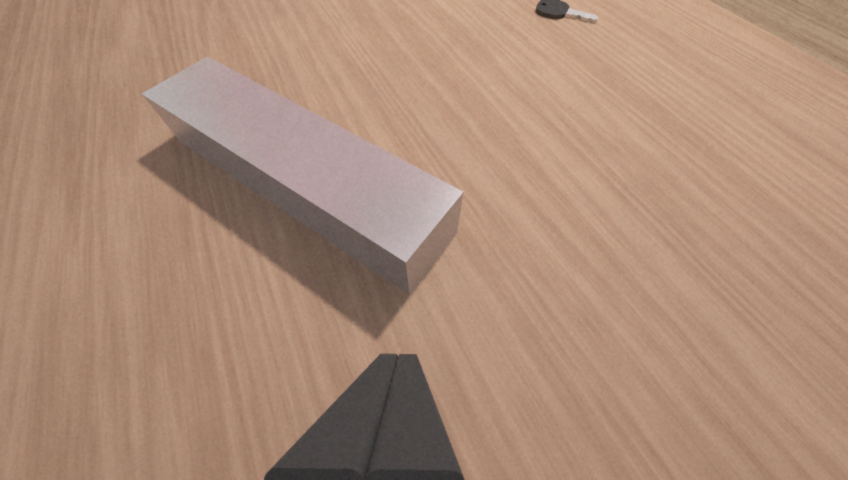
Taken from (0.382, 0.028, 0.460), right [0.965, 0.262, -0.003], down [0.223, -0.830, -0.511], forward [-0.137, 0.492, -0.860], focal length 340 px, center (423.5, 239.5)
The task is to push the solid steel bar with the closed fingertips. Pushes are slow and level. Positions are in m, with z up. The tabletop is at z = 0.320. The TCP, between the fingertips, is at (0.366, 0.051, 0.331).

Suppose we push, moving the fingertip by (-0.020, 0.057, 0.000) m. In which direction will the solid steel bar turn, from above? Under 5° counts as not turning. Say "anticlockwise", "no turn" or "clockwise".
anticlockwise
